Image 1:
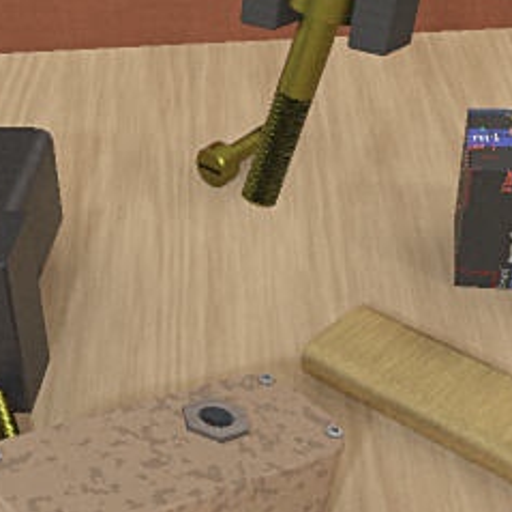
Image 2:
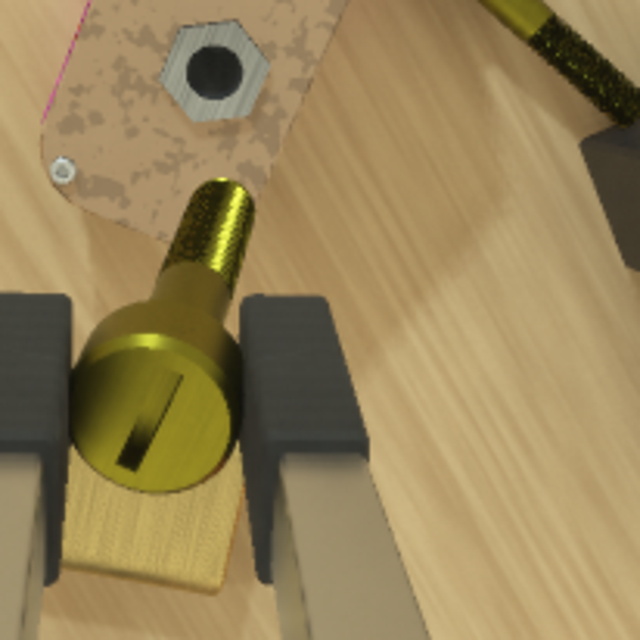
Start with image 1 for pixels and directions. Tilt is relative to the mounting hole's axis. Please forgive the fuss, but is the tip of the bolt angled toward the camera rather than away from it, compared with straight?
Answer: No
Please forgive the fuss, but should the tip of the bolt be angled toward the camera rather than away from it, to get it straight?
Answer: Yes
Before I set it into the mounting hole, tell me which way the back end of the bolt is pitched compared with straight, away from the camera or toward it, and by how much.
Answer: Toward the camera by 2.3°
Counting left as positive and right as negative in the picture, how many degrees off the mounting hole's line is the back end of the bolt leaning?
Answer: -6.2°
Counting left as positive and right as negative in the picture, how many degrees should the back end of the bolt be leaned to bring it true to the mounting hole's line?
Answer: 6.2°
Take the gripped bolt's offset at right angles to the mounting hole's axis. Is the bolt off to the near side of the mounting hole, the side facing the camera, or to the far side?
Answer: far
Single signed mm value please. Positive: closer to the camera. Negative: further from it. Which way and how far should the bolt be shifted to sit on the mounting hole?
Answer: 1
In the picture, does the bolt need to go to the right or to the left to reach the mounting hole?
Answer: It needs to go to the right.
